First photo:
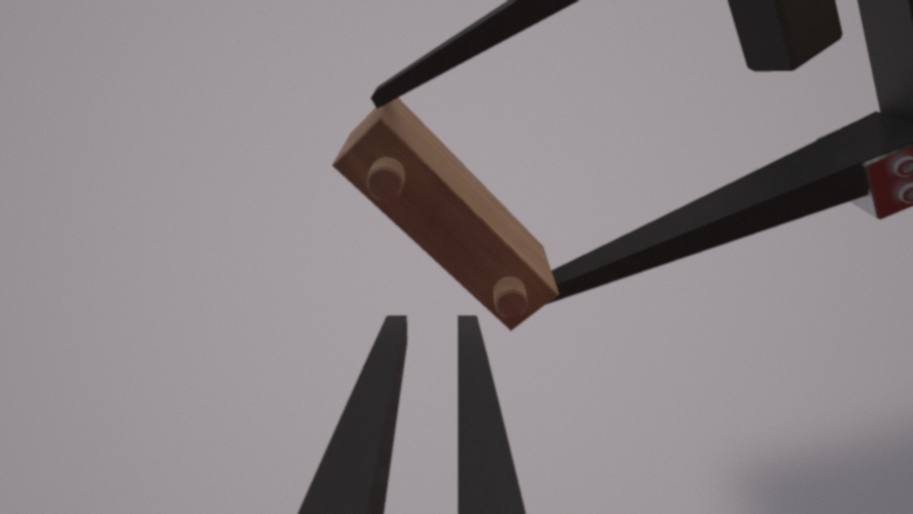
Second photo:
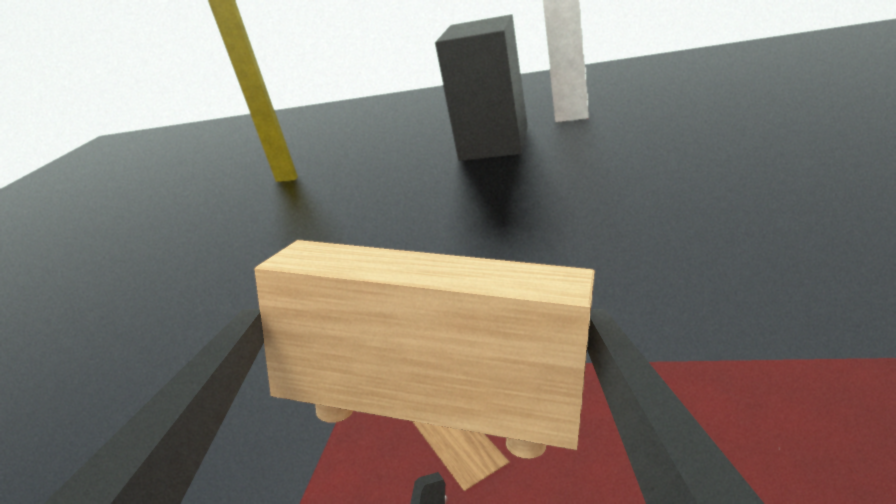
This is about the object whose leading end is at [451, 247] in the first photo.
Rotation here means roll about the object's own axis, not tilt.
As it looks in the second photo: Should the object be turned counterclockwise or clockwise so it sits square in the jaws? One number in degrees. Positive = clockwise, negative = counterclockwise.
-16
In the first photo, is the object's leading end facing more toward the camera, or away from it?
Toward
